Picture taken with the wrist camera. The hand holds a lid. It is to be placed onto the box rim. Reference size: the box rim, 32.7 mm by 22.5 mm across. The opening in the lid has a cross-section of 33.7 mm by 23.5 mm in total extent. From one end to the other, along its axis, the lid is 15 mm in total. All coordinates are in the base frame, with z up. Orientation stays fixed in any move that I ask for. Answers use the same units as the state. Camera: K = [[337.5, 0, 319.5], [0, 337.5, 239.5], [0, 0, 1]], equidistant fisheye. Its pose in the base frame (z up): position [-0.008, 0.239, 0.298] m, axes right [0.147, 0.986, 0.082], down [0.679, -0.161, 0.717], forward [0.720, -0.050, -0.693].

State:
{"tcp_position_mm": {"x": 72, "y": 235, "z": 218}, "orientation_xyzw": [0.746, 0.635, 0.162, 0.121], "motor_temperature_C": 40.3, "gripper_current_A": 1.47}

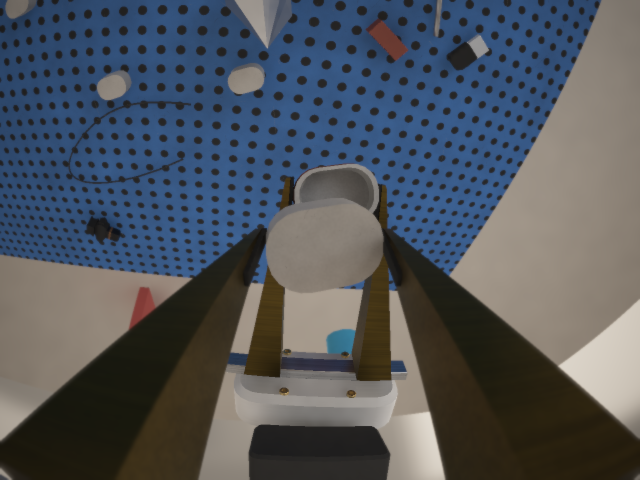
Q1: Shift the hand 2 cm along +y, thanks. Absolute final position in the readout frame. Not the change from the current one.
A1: {"x": 72, "y": 255, "z": 218}

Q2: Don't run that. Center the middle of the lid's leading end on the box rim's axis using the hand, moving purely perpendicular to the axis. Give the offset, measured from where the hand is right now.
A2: {"x": -10, "y": 9, "z": -9}
